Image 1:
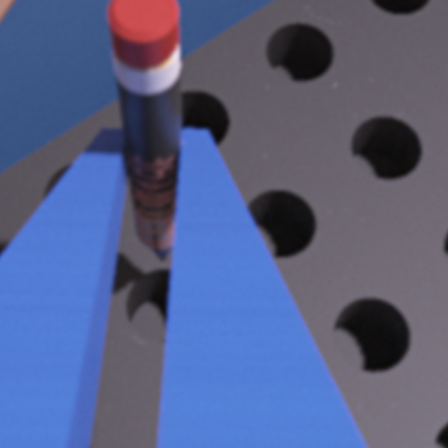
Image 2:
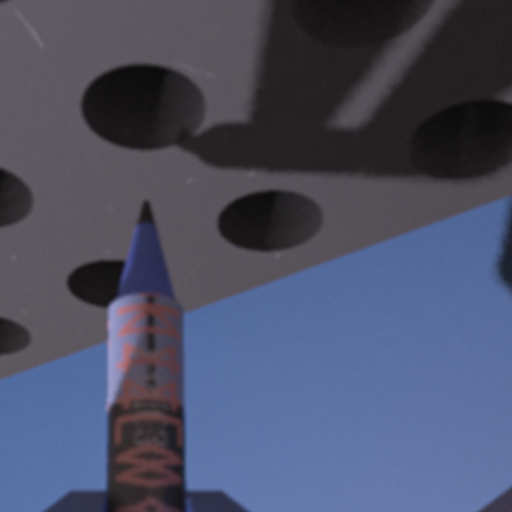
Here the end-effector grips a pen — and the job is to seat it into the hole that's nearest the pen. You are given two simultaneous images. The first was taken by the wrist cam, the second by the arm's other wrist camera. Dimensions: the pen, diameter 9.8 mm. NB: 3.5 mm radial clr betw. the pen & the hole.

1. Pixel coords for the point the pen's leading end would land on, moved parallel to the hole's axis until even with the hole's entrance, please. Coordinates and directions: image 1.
(163, 274)
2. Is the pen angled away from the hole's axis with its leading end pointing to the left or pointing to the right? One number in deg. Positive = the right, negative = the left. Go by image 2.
-1
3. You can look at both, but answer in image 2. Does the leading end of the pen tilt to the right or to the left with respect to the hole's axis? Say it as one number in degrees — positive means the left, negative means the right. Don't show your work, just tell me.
1
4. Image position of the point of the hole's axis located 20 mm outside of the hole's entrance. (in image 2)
(140, 237)
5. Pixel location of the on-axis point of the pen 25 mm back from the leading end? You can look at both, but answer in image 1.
(158, 208)
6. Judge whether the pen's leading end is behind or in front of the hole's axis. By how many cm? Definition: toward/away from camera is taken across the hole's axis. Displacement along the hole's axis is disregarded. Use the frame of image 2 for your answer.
0.70 cm behind
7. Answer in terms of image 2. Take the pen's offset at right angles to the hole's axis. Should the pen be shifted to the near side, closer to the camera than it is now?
Yes
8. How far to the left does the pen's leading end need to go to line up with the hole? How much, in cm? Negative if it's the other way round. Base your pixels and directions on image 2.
0.07
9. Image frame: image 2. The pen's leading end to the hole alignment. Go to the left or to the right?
left
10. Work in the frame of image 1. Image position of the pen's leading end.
(162, 259)
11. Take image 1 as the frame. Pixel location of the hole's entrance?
(164, 305)
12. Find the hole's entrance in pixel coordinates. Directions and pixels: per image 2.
(143, 109)
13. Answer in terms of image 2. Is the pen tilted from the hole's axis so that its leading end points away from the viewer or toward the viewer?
toward
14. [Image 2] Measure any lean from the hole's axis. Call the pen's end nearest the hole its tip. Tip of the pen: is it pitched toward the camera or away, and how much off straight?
Toward, 2°
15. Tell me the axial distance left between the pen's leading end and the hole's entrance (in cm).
0.97
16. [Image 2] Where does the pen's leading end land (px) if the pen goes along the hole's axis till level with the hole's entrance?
(147, 144)
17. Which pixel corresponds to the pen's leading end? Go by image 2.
(146, 202)
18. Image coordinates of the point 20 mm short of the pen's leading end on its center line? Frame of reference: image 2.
(146, 335)
